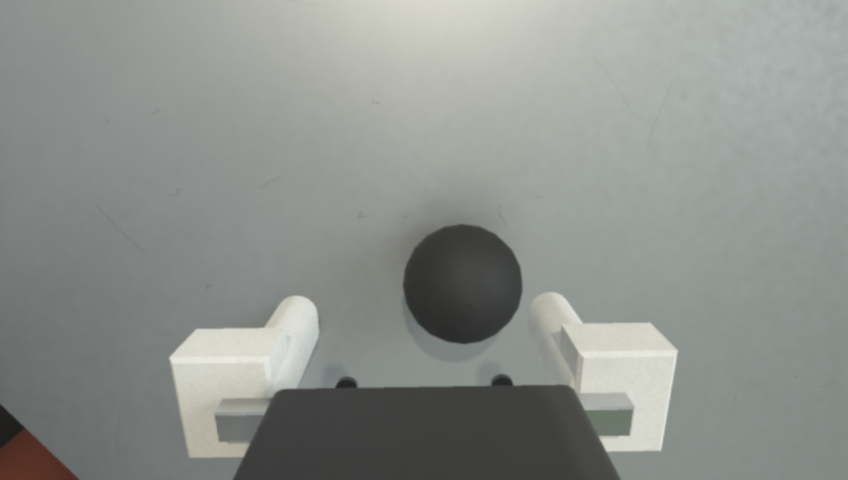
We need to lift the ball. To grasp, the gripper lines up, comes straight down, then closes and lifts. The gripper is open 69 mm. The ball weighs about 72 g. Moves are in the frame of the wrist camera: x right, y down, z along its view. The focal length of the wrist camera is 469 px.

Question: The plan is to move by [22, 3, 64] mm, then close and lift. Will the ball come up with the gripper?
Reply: No.
